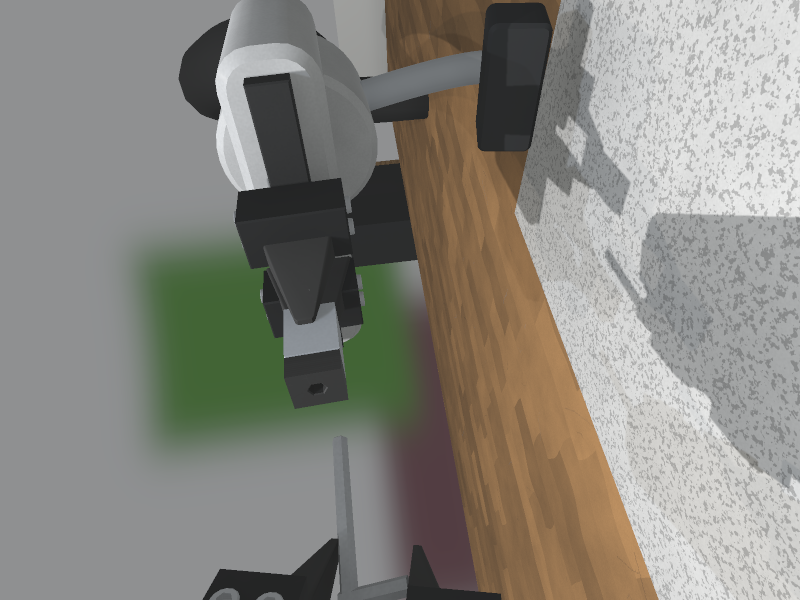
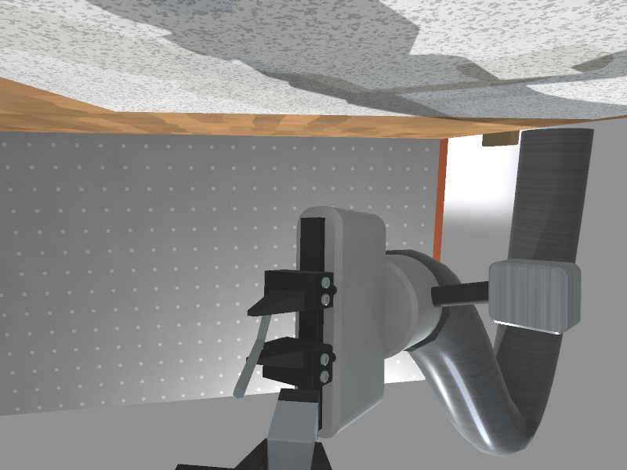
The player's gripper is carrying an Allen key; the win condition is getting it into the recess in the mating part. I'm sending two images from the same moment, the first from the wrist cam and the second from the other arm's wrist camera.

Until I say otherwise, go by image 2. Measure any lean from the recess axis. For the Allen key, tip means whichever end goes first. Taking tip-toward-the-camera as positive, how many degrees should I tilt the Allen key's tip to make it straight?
-2.2 degrees
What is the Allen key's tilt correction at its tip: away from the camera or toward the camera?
The tip needs 2.2° away from the camera.
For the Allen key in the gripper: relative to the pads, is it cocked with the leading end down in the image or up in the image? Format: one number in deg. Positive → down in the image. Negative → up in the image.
13.1
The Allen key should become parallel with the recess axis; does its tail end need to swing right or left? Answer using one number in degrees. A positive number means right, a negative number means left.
1.1
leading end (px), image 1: (339, 439)
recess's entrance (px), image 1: (317, 389)
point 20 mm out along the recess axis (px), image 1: (322, 462)
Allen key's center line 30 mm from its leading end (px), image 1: (346, 552)
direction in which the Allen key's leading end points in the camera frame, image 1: [-0.14, -0.71, 0.69]
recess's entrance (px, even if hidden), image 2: (300, 407)
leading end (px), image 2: (238, 393)
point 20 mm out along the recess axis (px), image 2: (306, 374)
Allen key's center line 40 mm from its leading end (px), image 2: (260, 341)
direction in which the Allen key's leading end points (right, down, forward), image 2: [-0.06, 0.20, -0.98]
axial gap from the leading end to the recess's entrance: 1.6 mm
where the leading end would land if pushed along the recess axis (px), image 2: (237, 396)
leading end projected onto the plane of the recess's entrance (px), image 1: (339, 434)
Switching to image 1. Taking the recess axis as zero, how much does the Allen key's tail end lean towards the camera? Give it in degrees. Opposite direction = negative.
-1.9
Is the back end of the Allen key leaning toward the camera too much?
No
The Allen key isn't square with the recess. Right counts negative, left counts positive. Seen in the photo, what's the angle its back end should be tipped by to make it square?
-1.6°
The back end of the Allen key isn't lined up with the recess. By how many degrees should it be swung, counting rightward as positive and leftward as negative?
+1.6°
